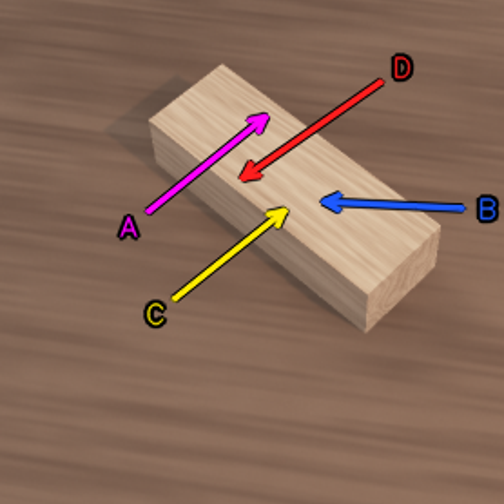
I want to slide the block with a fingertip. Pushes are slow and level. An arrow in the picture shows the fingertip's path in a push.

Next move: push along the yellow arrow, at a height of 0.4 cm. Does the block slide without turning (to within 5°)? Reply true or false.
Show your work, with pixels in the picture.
The push goes from (174, 298) to (284, 210).
In the picture, it goes mostly right.
The center of mass is at (290, 192). Projected to the push's height, it's at (290, 205).
The push's line passes through the center of mass.
Pushing right, through the center of mass, slides it with almost no turn.
Answer: true
